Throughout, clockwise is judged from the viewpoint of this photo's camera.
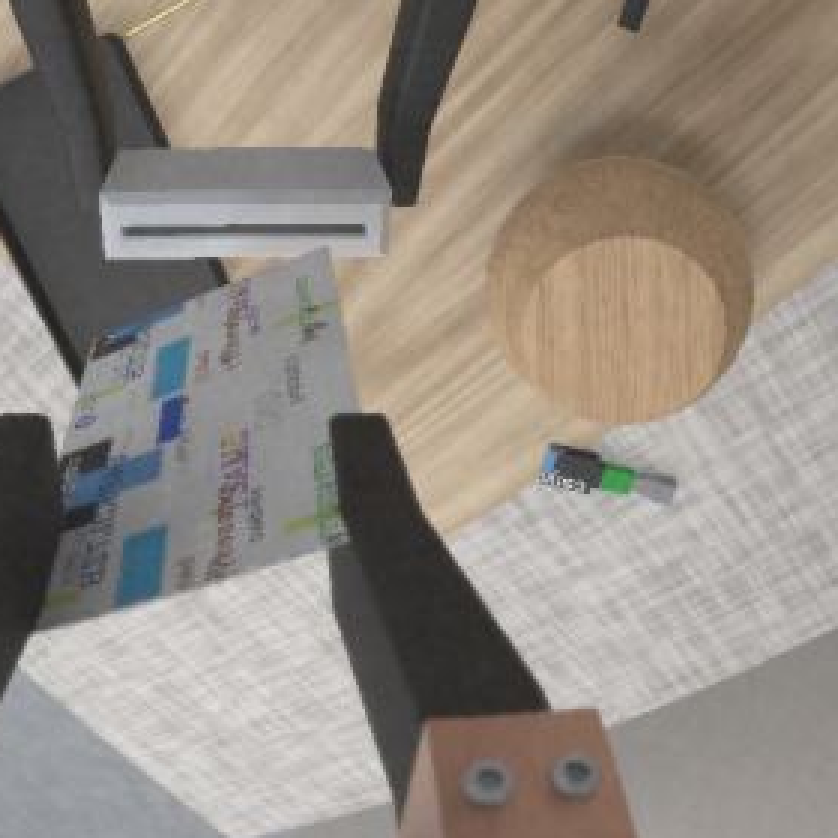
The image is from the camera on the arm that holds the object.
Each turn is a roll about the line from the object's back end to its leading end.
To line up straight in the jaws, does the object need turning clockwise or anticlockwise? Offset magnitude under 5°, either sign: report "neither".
clockwise
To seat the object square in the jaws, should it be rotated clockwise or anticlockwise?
clockwise
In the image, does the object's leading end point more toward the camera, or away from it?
away
